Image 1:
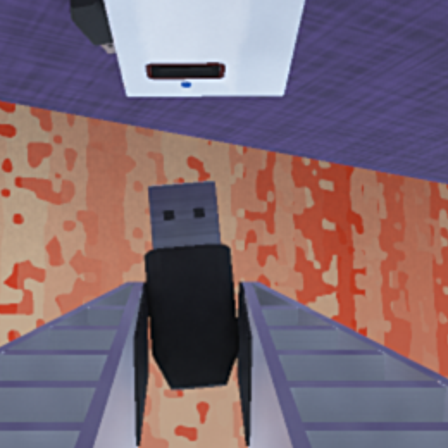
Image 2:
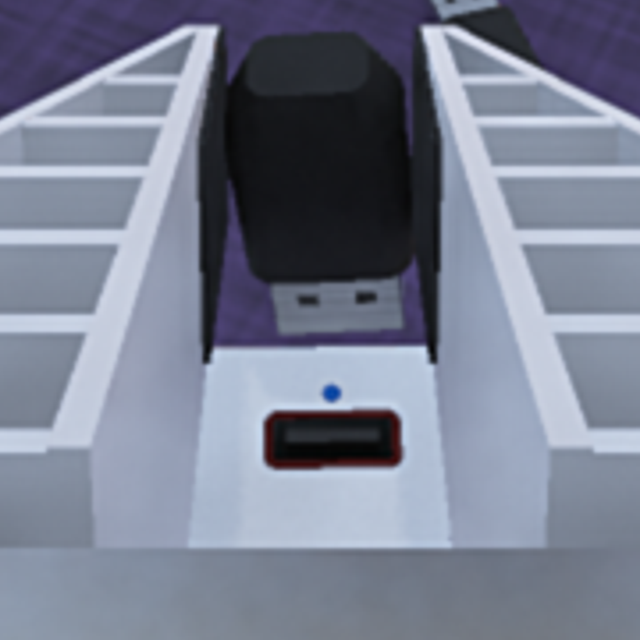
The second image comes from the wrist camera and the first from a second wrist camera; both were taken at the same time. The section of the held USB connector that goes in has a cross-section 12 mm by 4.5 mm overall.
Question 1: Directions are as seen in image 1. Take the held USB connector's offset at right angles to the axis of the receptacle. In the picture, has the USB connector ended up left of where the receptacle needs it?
Yes

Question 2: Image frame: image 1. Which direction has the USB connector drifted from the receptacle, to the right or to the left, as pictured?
It has drifted to the left.
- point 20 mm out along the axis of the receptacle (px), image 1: [185, 176]
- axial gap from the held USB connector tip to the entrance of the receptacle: 21.4 mm
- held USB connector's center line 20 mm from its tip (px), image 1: [191, 296]
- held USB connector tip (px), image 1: [181, 186]
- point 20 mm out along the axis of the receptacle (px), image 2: [334, 333]
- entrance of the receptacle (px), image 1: [185, 71]
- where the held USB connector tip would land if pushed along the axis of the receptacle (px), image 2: [339, 427]
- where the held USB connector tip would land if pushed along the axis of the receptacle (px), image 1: [181, 74]
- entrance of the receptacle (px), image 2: [332, 439]
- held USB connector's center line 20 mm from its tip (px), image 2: [323, 184]
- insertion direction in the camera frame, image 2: [0.00, 0.69, 0.73]
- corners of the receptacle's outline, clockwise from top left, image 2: [272, 418], [391, 416], [394, 459], [272, 461]
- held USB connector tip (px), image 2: [341, 312]

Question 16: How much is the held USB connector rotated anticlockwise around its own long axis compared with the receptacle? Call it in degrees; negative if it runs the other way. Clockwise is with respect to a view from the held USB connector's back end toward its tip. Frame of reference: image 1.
-1

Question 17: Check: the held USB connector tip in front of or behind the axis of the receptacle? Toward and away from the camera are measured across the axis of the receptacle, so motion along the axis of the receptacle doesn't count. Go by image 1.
behind
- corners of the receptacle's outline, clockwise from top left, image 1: [150, 65], [220, 64], [219, 76], [152, 77]

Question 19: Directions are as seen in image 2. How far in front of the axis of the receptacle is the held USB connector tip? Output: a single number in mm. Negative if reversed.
-1.4

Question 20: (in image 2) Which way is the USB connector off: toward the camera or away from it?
Away from the camera, 1.4 mm.
